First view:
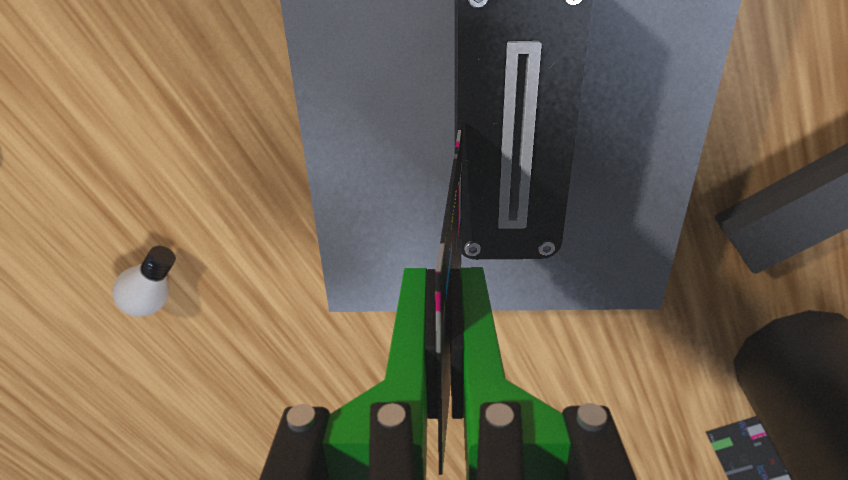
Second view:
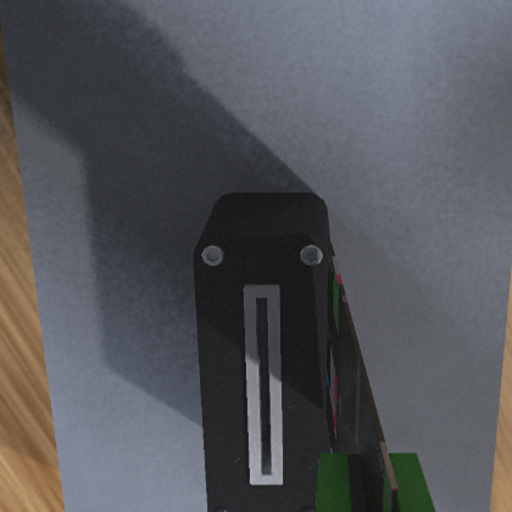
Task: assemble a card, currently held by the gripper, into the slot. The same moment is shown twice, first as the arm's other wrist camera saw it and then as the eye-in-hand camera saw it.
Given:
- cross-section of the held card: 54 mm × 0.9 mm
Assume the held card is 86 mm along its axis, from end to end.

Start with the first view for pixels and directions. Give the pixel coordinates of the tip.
(460, 200)
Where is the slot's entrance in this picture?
(517, 144)
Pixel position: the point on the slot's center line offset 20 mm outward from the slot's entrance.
(525, 174)
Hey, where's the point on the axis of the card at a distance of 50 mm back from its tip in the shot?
(450, 285)
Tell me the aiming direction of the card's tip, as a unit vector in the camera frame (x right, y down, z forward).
[0.10, -0.49, 0.86]
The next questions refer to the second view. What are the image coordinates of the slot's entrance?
(264, 390)
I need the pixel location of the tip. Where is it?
(328, 334)
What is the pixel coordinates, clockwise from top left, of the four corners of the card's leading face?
(327, 247), (331, 247), (329, 412), (326, 412)
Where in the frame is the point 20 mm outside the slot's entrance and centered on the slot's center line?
(259, 432)
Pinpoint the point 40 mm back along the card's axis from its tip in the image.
(348, 432)
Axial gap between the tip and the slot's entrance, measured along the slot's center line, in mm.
2.4 mm
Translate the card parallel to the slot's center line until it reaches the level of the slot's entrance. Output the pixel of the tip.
(328, 330)
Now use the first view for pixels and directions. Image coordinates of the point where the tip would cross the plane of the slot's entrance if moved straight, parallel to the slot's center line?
(460, 196)
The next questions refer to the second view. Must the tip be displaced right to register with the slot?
no
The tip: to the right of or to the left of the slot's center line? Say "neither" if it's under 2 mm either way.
right
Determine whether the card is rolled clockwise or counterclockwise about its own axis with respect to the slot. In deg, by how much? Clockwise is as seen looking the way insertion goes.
0 degrees
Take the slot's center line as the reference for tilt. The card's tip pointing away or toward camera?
toward
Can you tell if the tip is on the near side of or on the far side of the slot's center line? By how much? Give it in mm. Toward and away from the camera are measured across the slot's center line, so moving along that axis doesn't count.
near side, 19.3 mm
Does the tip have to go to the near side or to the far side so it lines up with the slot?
far side
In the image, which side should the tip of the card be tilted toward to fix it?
Right
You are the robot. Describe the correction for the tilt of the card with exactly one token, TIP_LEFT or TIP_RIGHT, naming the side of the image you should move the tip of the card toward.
TIP_RIGHT
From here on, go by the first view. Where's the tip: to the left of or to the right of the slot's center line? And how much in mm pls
left, 20.7 mm
